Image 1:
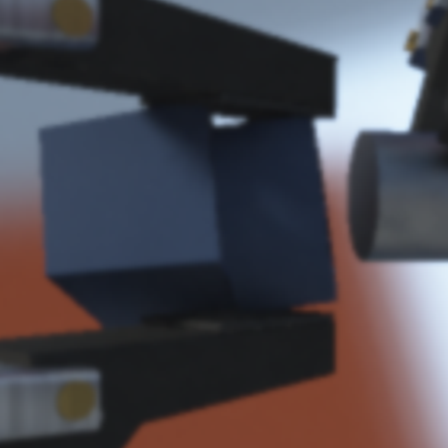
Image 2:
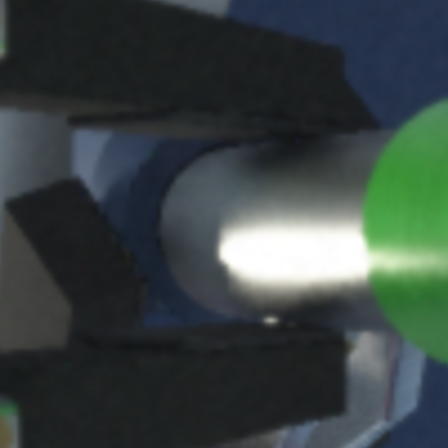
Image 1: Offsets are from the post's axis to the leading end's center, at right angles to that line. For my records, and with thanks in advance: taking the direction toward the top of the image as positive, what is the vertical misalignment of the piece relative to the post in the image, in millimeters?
-2.2 mm
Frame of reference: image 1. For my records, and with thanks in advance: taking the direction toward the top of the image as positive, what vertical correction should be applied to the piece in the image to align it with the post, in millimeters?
+2.2 mm
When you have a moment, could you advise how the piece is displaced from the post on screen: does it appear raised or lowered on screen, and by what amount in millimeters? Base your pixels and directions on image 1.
Lowered, 2.2 mm
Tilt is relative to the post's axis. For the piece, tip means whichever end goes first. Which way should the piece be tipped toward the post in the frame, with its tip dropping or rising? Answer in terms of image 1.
dropping
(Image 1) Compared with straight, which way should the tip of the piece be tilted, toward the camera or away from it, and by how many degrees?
Away from the camera, 13°
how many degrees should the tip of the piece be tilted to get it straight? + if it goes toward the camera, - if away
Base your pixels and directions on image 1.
-13°
